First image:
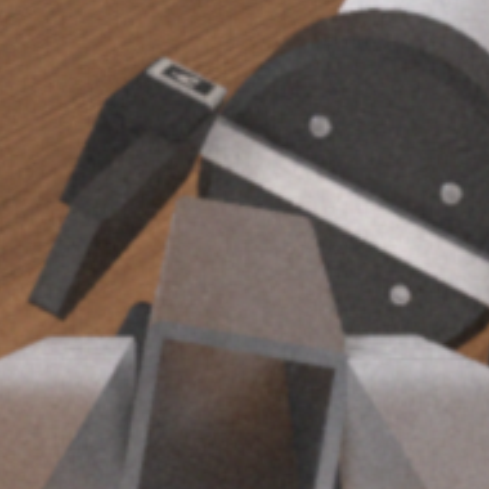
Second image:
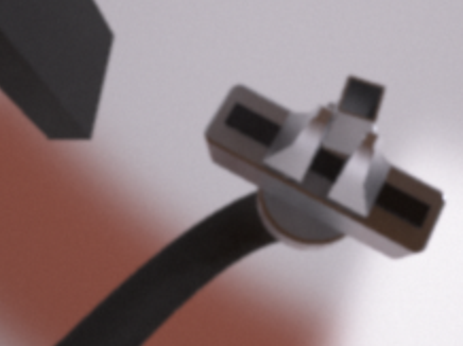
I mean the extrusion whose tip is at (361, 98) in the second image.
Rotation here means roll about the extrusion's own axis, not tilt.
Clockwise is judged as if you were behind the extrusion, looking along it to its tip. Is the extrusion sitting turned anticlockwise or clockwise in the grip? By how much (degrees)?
Clockwise, 10 degrees
